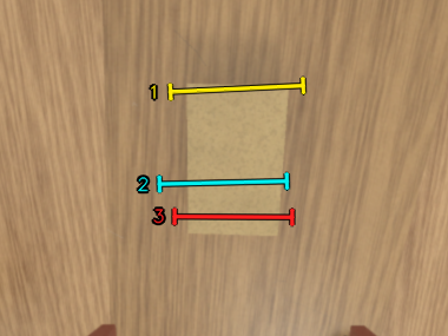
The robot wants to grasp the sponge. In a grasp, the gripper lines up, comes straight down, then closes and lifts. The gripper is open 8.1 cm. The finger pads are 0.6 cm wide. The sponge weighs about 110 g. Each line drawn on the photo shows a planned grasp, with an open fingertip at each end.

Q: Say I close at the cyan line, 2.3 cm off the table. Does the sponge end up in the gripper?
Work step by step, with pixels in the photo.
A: Open fingertips: (159, 184) and (286, 181)
Way in: clear.
The fingers overlap it by 0.3 cm from their tips.
Width at the pads: 5.9 cm
Once gripped, the pads press on it about 5° from head-on.
Weight: about 110 g
Center of mass: (235, 161), 1.1 cm horizontally from the middle of where it's gripped
The pads can hold that.
Answer: Yes
